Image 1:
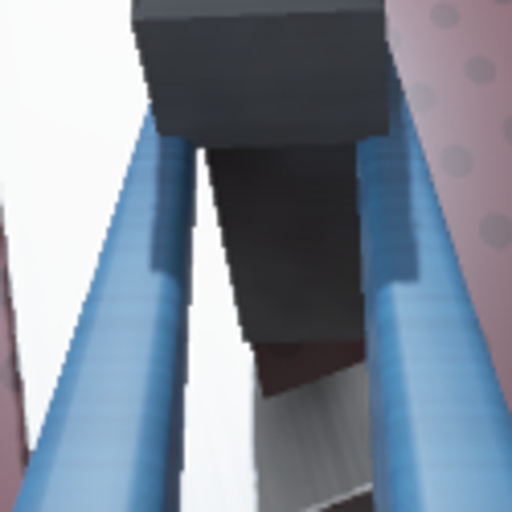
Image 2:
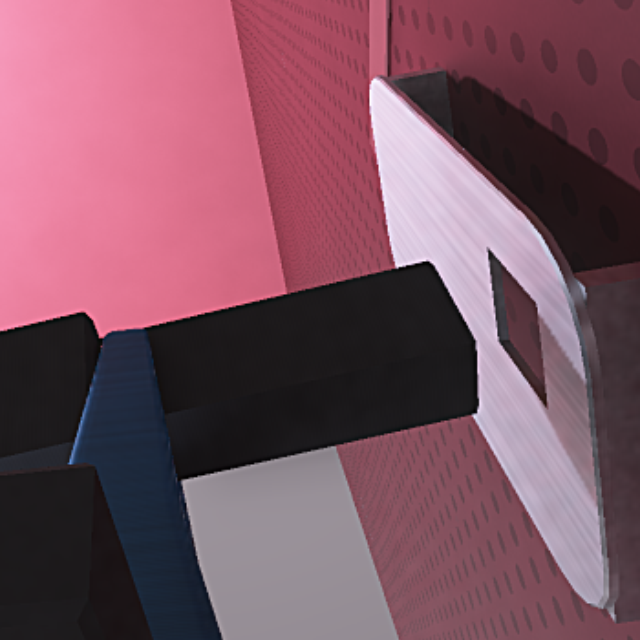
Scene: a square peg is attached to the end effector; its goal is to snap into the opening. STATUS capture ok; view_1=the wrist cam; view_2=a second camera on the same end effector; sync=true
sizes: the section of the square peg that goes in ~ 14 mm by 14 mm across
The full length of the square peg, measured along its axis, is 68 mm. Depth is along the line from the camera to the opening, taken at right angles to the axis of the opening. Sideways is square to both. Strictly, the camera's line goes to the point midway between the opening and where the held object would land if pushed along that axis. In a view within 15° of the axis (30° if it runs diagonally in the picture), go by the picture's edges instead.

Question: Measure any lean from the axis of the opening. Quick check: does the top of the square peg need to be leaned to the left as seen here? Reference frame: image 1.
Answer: No.

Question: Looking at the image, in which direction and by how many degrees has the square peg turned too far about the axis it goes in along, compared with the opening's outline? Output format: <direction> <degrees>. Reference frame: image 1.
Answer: clockwise 18

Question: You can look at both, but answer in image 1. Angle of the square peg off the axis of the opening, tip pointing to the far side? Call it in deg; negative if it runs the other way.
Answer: +2

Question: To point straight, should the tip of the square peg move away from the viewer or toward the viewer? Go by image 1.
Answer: toward
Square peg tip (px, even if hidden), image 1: (303, 275)
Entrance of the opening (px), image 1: (305, 308)
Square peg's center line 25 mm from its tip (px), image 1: (290, 167)
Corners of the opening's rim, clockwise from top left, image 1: (228, 266), (342, 226), (387, 353), (264, 400)
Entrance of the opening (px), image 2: (515, 324)
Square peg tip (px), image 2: (456, 334)
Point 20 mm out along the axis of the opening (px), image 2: (364, 349)
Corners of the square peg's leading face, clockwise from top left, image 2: (434, 265), (476, 341), (478, 405), (439, 328)
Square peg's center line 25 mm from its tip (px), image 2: (272, 376)
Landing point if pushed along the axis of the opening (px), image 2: (515, 324)
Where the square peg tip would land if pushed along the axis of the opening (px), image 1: (304, 307)

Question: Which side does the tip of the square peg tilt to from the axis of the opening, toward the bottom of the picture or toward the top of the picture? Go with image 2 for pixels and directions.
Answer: Up

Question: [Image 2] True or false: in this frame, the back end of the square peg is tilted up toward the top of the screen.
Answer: False
